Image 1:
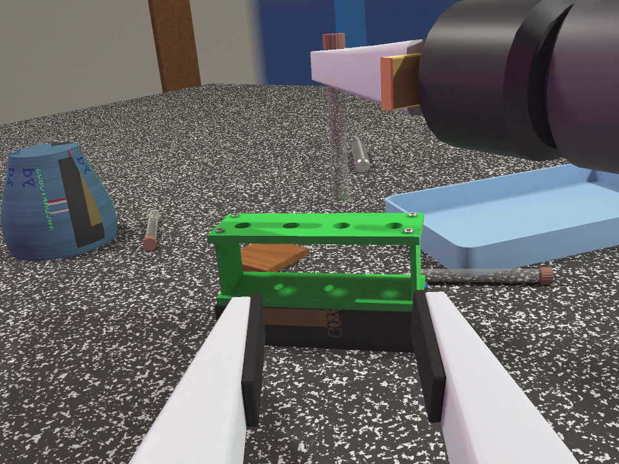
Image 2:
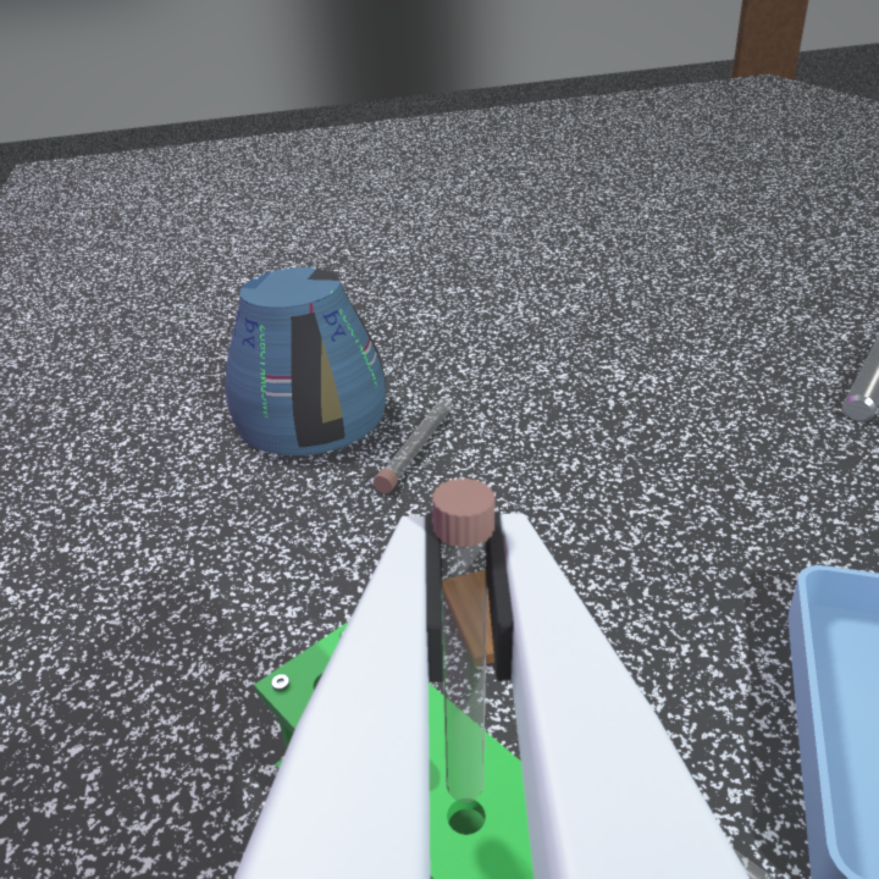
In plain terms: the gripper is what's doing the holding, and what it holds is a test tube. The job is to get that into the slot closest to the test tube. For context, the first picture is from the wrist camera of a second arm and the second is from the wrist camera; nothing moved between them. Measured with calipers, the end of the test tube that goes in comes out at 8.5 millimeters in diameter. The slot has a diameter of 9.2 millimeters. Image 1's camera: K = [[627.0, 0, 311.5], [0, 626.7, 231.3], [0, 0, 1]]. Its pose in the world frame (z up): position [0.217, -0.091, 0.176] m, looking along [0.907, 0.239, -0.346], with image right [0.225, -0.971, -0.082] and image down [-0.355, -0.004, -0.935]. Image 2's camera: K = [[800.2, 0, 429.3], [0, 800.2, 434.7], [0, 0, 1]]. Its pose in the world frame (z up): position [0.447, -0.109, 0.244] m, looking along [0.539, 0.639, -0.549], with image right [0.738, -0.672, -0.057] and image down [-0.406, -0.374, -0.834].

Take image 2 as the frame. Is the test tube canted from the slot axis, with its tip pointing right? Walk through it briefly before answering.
Tip at [464, 786]
50 mm back along its center line: [464, 631]
If it were straight, that would be at [456, 632]
The difference has a component of 7.9 px right
At about 5.21 px/mm, that's 7.9 / 5.21 = 1.5 mm
Its upper end leans asin(1.5 / 50) = 2° that way, so its tip points left
Final answer: No
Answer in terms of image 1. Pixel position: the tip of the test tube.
[341, 201]
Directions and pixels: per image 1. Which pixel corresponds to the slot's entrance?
[341, 225]
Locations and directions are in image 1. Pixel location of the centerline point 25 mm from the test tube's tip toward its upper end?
[339, 154]
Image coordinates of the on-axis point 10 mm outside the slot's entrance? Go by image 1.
[340, 207]
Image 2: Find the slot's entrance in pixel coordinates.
[466, 816]
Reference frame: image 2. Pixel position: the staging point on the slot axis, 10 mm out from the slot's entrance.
[464, 791]
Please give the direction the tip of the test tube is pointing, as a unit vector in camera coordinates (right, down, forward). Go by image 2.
[0.03, 0.84, 0.55]
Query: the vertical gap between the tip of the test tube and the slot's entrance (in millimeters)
13.3
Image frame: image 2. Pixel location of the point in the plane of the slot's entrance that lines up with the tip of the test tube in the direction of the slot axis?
[466, 820]
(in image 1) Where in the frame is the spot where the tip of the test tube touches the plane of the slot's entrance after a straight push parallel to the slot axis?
[342, 226]
